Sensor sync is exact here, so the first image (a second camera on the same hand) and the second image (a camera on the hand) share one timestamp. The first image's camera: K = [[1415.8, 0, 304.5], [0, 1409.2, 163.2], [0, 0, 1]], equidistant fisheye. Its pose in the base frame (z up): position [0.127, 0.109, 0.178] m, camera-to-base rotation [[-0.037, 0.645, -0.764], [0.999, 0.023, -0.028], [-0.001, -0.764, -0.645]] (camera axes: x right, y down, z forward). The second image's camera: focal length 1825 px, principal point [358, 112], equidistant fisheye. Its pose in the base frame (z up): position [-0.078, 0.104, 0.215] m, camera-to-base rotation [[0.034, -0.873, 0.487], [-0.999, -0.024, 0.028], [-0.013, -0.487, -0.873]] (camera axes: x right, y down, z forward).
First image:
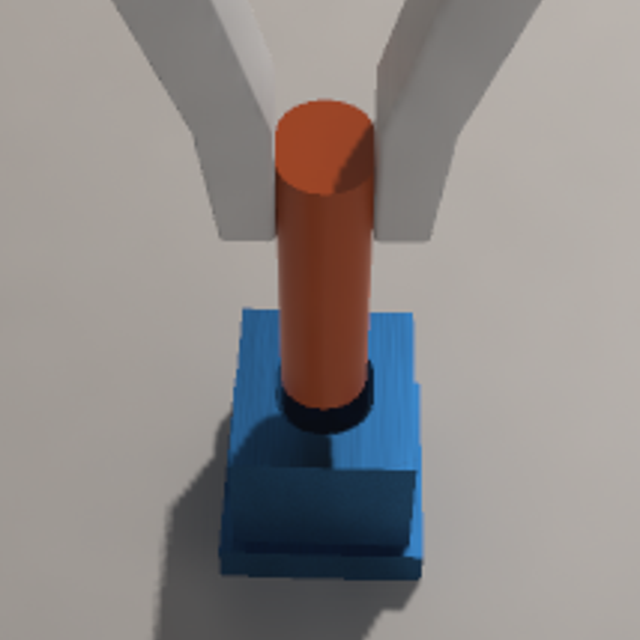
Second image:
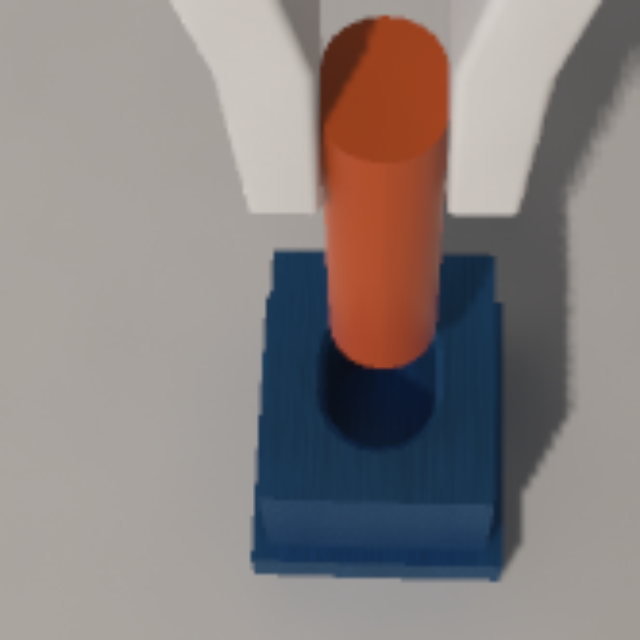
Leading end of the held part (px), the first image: [323, 361]
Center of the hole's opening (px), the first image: [325, 385]
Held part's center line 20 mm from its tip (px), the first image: [324, 264]
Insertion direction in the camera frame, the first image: [0.00, 0.76, 0.64]
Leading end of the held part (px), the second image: [383, 302]
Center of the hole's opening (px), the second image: [380, 374]
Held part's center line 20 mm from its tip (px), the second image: [383, 207]
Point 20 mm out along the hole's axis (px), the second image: [380, 303]
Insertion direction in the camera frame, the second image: [0.01, 0.49, 0.87]
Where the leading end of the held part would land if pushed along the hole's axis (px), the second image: [383, 337]
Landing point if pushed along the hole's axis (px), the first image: [323, 409]
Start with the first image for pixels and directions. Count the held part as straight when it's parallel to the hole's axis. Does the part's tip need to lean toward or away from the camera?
It needs to lean toward the camera.
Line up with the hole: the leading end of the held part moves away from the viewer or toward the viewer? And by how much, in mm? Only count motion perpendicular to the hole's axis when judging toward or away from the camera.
4.4 mm away
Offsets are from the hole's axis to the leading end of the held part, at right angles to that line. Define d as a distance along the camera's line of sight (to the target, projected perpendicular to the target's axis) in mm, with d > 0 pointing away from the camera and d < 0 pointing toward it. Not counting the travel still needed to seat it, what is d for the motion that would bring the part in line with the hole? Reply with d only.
4.4
